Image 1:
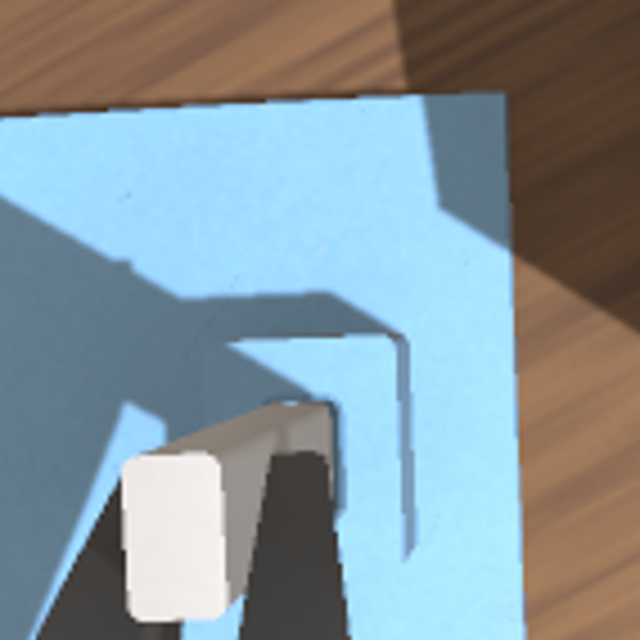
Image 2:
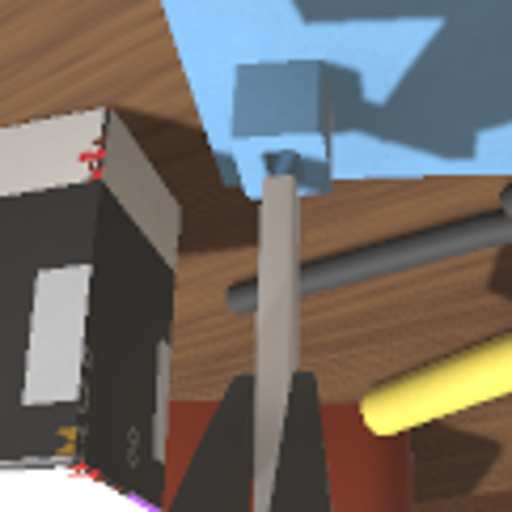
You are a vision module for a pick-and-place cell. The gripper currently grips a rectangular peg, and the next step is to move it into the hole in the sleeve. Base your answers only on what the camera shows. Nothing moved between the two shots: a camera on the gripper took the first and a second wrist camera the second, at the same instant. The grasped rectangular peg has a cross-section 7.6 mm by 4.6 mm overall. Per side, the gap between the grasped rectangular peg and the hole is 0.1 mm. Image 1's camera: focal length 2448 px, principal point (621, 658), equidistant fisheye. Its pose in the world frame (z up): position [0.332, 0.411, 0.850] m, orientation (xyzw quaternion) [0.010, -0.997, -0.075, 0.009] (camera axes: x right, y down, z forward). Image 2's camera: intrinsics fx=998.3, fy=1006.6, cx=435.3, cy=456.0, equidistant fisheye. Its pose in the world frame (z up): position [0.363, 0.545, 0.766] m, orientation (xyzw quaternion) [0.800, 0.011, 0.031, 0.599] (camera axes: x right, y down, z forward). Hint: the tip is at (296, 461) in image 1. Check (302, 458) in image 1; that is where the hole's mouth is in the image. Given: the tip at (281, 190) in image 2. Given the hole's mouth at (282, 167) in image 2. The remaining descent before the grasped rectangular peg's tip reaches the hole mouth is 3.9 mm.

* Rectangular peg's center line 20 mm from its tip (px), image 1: (256, 486)
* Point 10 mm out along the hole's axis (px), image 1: (284, 469)
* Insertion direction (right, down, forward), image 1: [-0.02, -0.15, 0.99]
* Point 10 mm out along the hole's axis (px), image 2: (280, 227)
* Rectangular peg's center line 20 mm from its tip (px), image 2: (277, 319)
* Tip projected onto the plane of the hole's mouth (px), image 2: (282, 167)
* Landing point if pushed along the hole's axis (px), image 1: (303, 457)

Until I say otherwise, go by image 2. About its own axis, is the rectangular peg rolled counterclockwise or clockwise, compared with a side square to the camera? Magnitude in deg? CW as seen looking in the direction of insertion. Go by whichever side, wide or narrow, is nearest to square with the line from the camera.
Hard to tell from this view: somewhere between 1° clockwise and 34° counterclockwise. A closer look or another angle would help.

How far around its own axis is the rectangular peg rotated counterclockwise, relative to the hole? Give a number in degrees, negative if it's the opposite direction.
0
